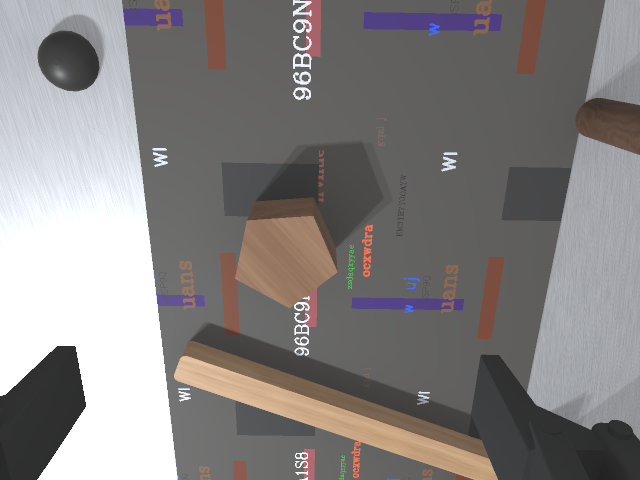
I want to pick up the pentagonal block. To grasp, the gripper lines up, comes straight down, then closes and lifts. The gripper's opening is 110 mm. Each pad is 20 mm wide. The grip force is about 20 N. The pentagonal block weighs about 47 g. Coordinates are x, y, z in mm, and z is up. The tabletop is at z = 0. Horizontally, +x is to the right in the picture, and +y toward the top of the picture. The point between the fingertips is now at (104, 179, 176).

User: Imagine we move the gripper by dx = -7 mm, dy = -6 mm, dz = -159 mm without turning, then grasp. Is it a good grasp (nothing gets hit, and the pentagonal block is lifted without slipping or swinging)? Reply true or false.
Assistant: true

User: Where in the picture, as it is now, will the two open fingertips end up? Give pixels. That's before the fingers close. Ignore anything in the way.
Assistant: (195, 216) and (384, 220)
